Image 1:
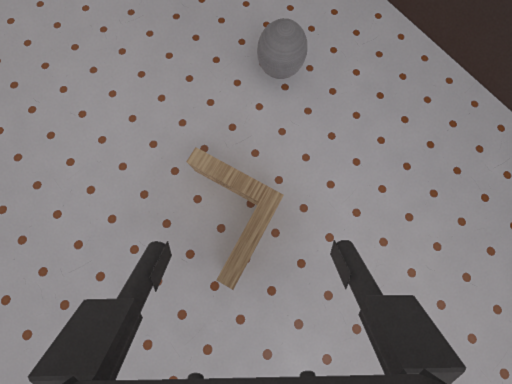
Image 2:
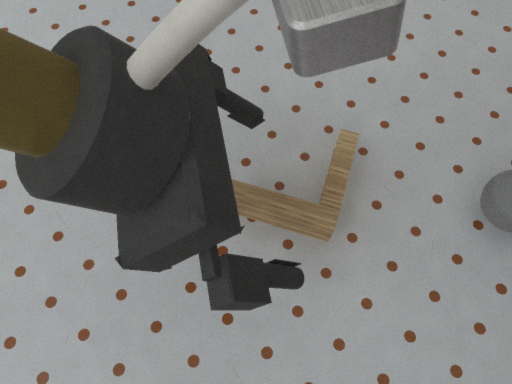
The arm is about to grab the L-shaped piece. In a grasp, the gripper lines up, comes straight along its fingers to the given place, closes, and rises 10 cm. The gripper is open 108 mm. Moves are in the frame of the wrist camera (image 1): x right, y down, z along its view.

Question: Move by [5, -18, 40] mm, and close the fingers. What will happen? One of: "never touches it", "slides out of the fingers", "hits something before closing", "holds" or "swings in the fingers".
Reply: holds
